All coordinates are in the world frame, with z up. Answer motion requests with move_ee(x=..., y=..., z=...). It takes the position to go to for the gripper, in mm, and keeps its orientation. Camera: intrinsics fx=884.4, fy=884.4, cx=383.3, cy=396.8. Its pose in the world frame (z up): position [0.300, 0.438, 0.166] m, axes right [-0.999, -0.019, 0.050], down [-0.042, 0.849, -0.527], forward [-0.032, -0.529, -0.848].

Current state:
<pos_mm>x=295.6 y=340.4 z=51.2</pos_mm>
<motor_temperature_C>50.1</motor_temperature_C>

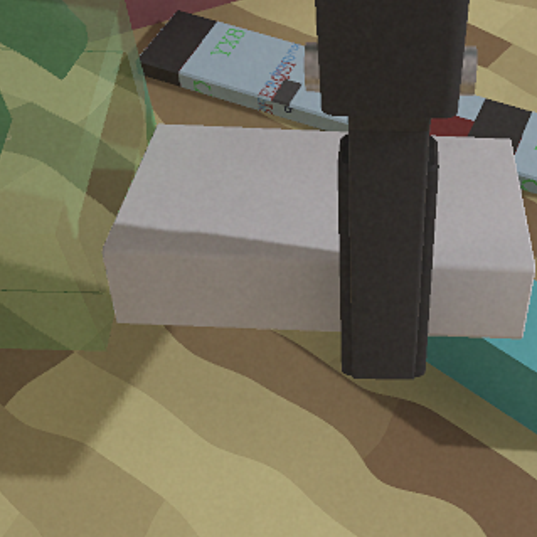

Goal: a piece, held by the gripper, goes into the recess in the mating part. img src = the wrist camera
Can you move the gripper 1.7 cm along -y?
move_ee(x=295.6, y=323.4, z=51.2)
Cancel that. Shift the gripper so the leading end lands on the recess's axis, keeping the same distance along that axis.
move_ee(x=295.5, y=327.6, z=49.1)
